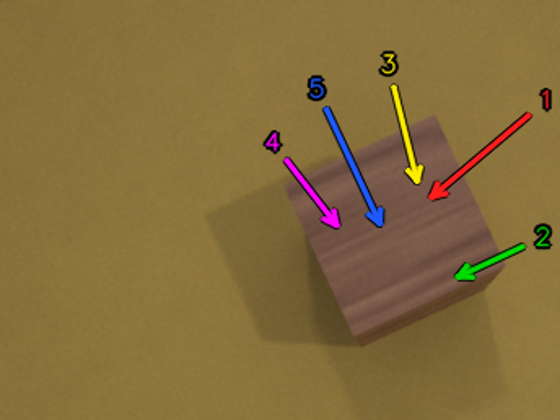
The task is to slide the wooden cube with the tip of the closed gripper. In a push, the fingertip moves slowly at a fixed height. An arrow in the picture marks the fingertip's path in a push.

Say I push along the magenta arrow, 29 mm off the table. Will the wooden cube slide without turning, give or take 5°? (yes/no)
no

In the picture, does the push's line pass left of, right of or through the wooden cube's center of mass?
Left of it

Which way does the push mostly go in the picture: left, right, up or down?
down

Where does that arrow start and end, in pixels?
From (286, 160) to (336, 225)
